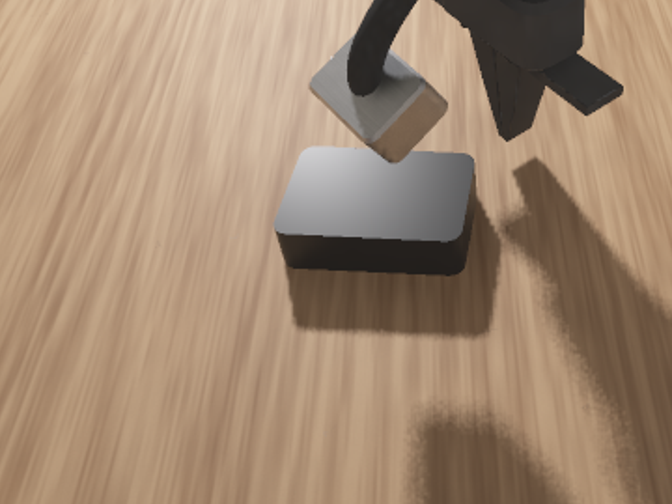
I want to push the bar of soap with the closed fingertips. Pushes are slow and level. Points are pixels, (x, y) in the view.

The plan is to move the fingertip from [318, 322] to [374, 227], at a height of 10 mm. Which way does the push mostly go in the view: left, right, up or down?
up

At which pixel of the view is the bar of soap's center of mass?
[381, 209]

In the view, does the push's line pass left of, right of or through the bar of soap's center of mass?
Through it

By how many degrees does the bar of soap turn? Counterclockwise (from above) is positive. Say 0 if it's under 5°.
0
